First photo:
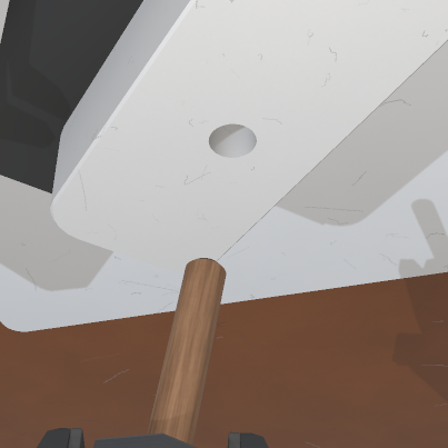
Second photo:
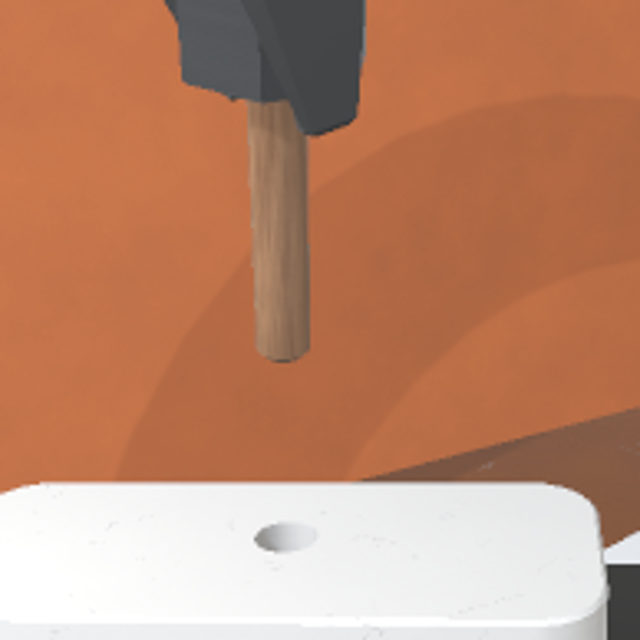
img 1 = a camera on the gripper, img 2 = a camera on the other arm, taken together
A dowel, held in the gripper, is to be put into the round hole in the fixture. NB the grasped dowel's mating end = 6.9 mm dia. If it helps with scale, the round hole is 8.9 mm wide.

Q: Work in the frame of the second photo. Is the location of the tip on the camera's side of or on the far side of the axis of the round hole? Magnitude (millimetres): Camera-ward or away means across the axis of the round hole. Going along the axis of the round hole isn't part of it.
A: Camera's side, 4 mm

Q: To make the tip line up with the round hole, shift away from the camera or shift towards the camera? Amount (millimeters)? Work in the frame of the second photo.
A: Away, 4 mm

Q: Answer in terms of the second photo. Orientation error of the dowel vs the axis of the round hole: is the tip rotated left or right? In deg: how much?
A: Left, 2°

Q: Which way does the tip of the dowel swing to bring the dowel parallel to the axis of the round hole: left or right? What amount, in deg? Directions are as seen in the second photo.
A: Right, 2°

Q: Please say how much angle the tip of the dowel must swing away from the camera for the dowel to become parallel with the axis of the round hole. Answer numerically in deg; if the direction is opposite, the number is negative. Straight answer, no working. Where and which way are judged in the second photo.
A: -9

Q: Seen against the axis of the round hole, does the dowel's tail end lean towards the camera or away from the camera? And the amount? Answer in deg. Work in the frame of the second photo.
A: Towards, 9°
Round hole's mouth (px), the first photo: (232, 141)
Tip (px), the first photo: (206, 266)
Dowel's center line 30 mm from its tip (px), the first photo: (172, 427)
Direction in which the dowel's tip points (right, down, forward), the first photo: [0.18, -0.82, 0.54]
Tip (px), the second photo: (283, 353)
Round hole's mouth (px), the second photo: (286, 536)
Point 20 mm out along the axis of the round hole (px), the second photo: (276, 404)
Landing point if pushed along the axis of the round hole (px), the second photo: (298, 550)
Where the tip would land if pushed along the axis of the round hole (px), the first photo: (209, 140)

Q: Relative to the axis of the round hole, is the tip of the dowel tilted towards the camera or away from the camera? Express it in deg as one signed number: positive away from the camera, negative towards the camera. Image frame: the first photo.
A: 1

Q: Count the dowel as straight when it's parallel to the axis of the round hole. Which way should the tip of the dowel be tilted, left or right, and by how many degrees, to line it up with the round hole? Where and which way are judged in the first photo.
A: Left, 9 degrees
